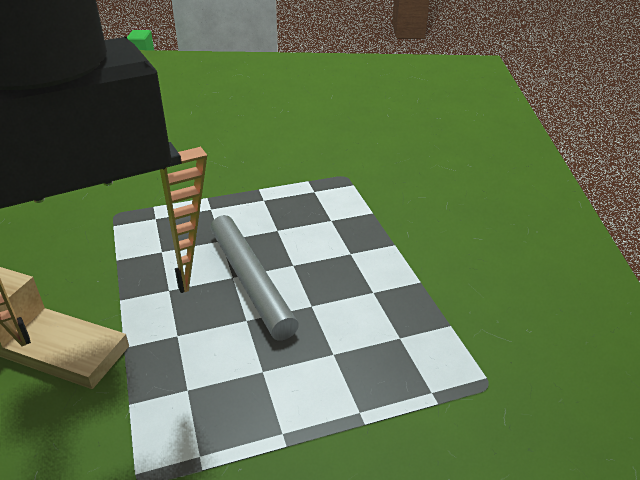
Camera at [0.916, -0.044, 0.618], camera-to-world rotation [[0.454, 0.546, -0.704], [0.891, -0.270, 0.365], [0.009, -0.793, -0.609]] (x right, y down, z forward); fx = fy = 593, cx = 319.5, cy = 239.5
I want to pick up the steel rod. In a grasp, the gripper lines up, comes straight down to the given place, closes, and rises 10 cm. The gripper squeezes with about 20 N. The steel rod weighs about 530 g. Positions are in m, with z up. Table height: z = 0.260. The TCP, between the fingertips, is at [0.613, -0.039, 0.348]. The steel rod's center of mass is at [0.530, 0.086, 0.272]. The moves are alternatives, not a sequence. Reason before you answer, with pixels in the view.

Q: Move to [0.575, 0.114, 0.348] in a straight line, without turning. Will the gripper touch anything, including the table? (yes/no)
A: Path of the gripper's tip: [108, 314] to [298, 221]
Height above the table: 0.088 m to 0.088 m
Nothing is in the way.
Answer: no

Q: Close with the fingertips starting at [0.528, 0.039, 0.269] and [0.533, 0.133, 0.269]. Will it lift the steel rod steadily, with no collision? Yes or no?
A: Open fingertips: [199, 288] and [298, 261]
Their height above the table: 0.009 m
Way in: clear.
The fingers overlap it by 0.015 m from their tips.
Width at the pads: 0.023 m
Once gripped, the pads press on it head-on.
Weight: about 530 g
Center of mass: [250, 271], 0.001 m horizontally from the middle of where it's gripped
The pads can hold that.
Answer: Yes
